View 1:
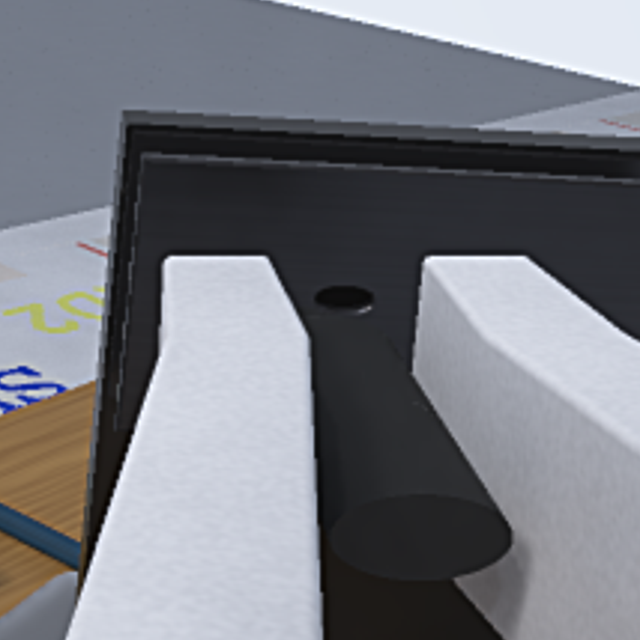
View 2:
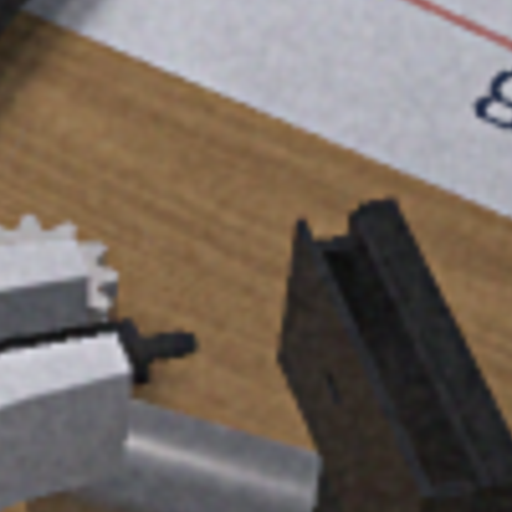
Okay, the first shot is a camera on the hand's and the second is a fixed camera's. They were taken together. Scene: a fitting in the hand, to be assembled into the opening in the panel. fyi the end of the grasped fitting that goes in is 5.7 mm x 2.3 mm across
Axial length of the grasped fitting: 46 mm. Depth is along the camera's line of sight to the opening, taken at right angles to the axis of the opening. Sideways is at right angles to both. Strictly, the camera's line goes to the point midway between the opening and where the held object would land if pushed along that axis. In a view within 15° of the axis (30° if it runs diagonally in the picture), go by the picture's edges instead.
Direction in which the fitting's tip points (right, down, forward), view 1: [0.00, -0.34, 0.94]
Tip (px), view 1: (300, 312)
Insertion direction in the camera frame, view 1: [0.00, -0.34, 0.94]

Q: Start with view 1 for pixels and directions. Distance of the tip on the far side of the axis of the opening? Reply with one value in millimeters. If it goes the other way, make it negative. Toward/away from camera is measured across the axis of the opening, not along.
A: -11

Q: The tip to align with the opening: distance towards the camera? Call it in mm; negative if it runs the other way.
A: -11
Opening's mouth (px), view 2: (333, 390)
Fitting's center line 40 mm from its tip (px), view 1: (401, 500)
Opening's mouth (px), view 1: (345, 299)
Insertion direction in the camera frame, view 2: [0.96, -0.13, 0.26]
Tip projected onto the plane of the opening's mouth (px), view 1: (264, 243)
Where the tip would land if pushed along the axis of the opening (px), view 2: (317, 320)

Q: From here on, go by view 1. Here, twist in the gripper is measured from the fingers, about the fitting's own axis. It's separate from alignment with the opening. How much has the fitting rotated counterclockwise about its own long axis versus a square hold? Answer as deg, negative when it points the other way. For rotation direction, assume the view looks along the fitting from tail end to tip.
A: -2
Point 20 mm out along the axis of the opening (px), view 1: (388, 369)
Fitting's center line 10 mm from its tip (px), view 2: (137, 351)
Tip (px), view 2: (195, 341)
